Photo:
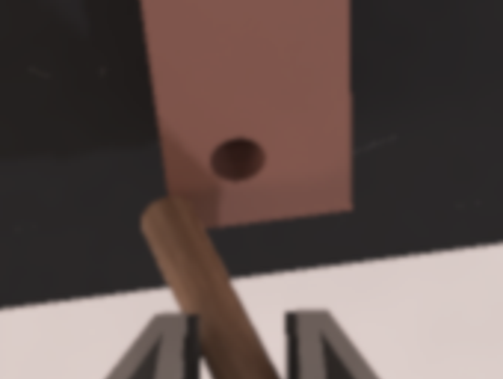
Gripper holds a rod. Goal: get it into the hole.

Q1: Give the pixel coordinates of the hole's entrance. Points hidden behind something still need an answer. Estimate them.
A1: (237, 160)

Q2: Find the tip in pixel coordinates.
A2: (167, 217)

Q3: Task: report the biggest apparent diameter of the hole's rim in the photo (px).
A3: 56

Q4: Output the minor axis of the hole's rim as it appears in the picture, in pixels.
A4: 43

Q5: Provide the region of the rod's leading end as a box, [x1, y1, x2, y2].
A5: [141, 196, 192, 238]

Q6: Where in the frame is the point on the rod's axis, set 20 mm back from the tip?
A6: (209, 304)

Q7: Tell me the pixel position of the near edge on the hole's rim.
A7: (235, 138)

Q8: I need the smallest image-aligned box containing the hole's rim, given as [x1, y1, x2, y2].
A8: [209, 138, 265, 181]

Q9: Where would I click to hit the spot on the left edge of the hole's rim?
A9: (209, 163)

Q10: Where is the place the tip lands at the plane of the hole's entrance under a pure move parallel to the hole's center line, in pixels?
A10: (167, 212)

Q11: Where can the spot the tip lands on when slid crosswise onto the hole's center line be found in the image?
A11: (238, 165)

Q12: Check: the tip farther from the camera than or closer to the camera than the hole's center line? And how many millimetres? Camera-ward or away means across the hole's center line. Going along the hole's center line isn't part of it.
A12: 8.8 mm farther

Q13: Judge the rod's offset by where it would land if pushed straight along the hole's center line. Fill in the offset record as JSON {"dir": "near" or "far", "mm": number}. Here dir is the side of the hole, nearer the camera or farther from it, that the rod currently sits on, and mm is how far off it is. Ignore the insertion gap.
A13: {"dir": "far", "mm": 8.8}
